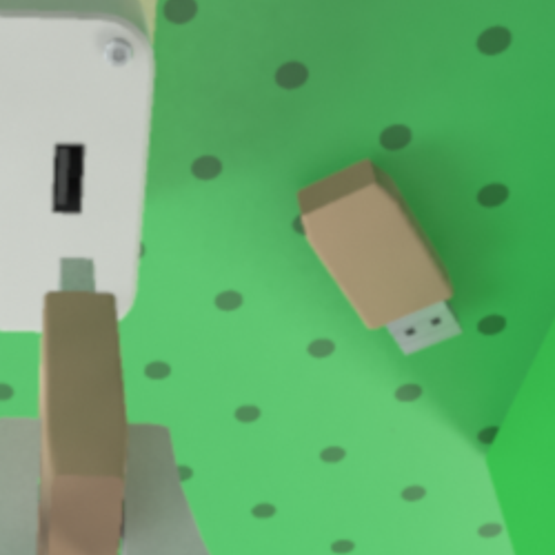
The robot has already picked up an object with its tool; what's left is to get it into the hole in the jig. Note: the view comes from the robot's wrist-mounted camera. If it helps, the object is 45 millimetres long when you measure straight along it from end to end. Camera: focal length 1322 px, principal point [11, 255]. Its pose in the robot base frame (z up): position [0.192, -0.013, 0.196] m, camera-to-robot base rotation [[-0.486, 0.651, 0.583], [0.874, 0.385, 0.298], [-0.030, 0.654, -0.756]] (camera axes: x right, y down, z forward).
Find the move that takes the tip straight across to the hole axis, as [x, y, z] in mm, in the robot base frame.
[-0.6, -0.9, -0.2]
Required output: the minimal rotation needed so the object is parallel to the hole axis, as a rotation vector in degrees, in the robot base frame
[1, 0, 0]
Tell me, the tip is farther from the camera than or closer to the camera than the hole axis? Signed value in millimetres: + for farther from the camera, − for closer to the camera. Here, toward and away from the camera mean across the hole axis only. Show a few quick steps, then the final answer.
Tip at [74, 295], hole at [68, 179]
Gap along the axis ≈ 31.0 mm
Pushed straight in, it lands at [71, 184]
Its miss has a component of 5.9 px farther from the camera
Scale that way ≈ 5.76 px/mm
Offset = 5.9 / 5.76 = 1.0 mm
Answer: 1.0
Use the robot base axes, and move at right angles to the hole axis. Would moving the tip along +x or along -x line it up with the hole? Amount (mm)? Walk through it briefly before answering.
Move right ≈ -0.5 mm, along [-0.53, 0.85, -0.01]
Move farther from the camera ≈ -1.0 mm, along [0.84, 0.52, 0.16]
x: -0.5 × -0.53 + -1.0 × 0.84 = -0.6 mm
Answer: -x, 0.6 mm
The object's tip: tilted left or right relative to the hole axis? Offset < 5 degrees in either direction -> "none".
none
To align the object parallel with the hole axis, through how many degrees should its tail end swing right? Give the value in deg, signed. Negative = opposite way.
-1
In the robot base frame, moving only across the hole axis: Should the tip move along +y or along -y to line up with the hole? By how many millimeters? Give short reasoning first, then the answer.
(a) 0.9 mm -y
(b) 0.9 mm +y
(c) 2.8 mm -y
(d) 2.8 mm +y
Move right ≈ -0.5 mm, along [-0.53, 0.85, -0.01]
Move farther from the camera ≈ -1.0 mm, along [0.84, 0.52, 0.16]
y: -0.5 × 0.85 + -1.0 × 0.52 = -0.9 mm
Answer: a
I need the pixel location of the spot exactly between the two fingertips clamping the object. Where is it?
[81, 430]
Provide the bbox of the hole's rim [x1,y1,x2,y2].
[51, 142, 85, 214]
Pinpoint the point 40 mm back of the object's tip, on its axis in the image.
[83, 498]
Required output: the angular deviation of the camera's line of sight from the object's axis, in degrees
33 degrees
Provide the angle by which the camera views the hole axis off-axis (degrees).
28 degrees
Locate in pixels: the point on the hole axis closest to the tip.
[70, 288]
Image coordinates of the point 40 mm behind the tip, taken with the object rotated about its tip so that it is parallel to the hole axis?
[79, 498]
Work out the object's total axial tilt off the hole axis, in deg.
1 degree
